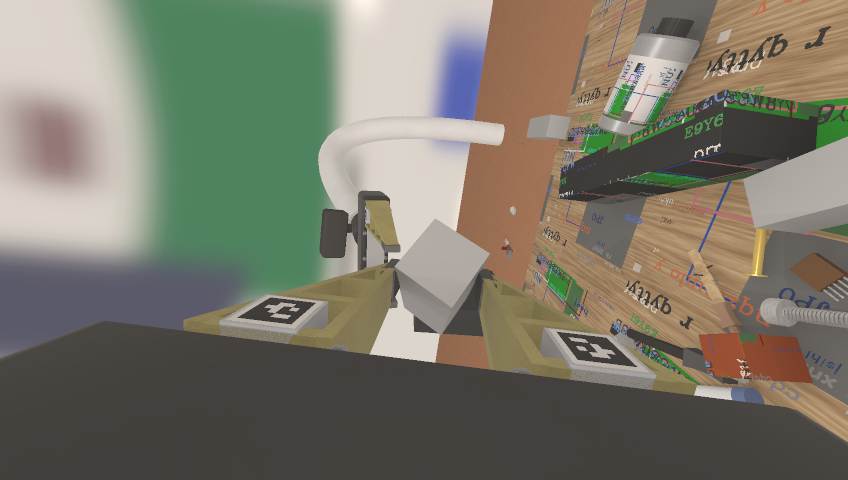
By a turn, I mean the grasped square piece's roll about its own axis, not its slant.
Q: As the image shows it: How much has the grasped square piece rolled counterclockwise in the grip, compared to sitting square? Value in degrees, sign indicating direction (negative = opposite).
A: -30
